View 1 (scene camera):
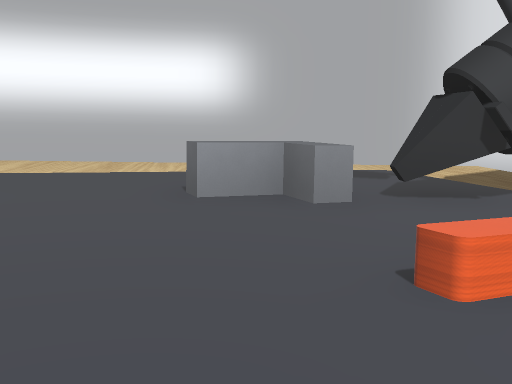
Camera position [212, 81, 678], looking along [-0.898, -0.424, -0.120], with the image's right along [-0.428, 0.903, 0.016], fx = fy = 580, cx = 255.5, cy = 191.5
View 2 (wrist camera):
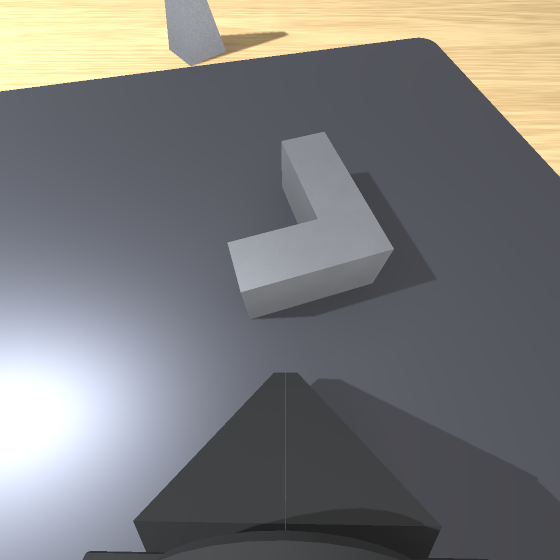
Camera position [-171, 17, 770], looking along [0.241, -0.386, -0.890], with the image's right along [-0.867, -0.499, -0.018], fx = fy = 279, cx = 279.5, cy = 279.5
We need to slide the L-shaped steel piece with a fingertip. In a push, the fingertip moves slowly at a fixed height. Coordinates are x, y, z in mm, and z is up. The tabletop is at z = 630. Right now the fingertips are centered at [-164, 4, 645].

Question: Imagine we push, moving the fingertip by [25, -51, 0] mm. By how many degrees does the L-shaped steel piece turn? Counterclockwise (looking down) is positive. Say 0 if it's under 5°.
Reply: -10

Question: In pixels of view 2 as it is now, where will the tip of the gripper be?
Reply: [291, 266]

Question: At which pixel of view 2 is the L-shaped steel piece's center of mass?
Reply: [312, 230]

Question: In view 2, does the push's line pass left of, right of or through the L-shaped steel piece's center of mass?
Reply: Left of it

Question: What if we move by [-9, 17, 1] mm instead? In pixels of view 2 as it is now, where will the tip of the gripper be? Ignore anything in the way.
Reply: [285, 433]

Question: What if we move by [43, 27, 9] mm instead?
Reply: [158, 384]
